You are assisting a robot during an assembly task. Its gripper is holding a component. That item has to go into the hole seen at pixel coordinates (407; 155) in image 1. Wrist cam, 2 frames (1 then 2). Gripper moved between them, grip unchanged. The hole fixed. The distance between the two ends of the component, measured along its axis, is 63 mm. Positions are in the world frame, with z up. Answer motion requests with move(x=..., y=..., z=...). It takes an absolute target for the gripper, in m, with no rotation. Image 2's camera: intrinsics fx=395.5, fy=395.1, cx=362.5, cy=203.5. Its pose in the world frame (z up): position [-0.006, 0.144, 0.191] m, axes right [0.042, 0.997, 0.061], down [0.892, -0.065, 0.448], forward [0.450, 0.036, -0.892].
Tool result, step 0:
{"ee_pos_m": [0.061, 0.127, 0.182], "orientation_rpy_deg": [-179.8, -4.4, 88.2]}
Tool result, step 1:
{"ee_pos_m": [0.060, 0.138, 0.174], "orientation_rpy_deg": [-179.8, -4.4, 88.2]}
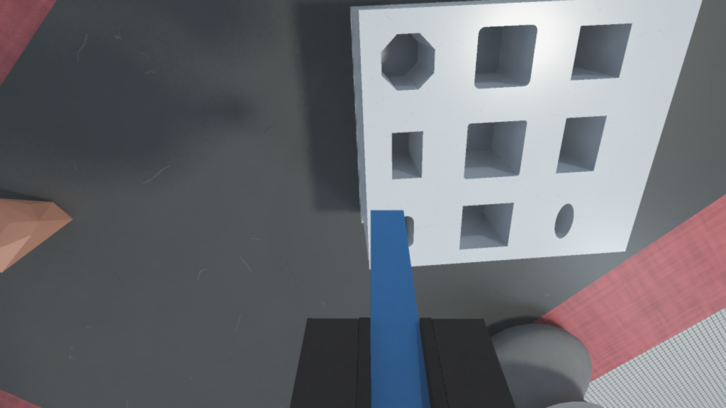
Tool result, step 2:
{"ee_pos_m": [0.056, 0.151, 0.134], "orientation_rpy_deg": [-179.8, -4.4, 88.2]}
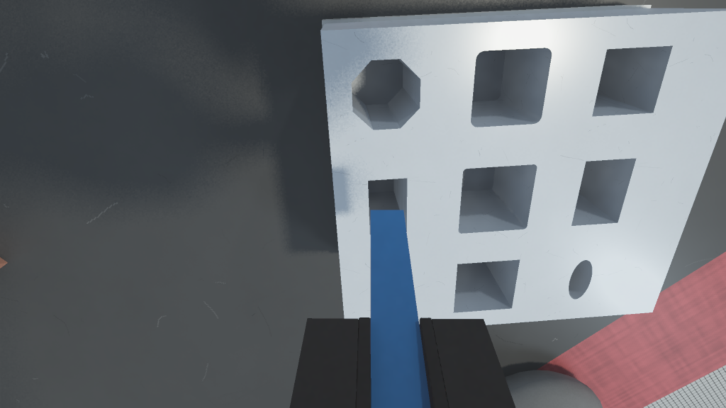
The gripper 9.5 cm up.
move(x=0.056, y=0.151, z=0.229)

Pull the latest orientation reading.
[-179.8, -4.4, 88.2]
